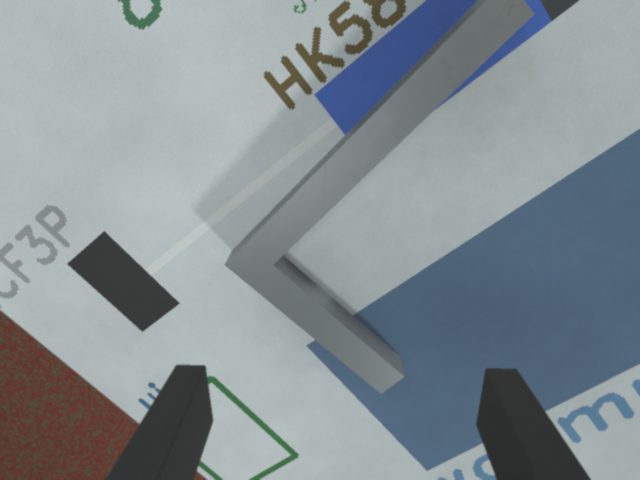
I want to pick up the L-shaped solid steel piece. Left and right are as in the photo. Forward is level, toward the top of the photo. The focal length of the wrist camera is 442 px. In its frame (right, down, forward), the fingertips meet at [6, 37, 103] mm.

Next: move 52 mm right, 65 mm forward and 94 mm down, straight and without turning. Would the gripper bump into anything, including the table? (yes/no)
yes

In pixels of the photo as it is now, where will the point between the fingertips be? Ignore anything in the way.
[484, 79]

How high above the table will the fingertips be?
0 mm
